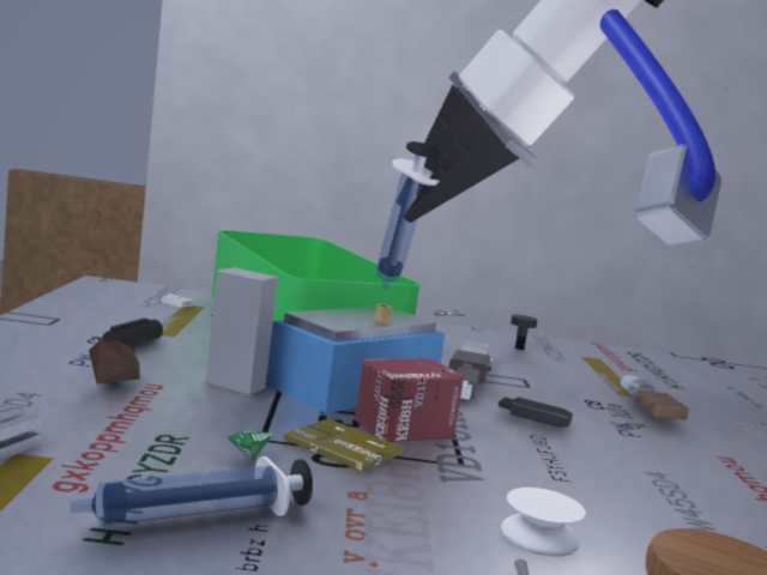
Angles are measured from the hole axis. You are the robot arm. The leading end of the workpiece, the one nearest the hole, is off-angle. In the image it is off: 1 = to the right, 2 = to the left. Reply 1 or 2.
2

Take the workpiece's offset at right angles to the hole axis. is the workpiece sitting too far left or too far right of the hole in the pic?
too far left

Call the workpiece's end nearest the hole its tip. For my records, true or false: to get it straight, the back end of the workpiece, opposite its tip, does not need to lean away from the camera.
False

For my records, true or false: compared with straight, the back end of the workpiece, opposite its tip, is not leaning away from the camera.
True

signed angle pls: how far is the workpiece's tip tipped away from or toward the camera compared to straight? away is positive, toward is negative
+20°
